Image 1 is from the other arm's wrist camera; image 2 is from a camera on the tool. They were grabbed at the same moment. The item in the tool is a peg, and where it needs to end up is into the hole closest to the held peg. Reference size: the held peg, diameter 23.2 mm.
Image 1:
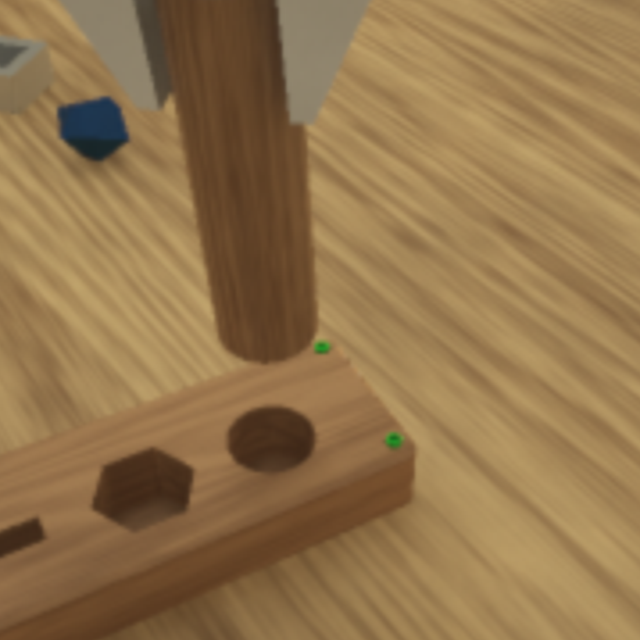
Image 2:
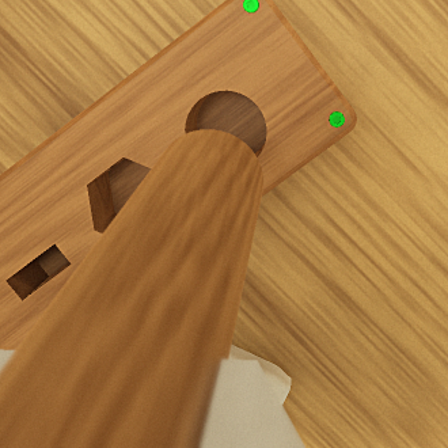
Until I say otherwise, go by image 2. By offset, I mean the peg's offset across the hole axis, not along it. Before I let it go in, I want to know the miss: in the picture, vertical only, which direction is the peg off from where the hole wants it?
Down
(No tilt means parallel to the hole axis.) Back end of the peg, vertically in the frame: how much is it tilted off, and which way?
8°, down
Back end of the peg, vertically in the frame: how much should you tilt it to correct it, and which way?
8°, up
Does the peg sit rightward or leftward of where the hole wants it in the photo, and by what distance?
Rightward, 2.2 mm
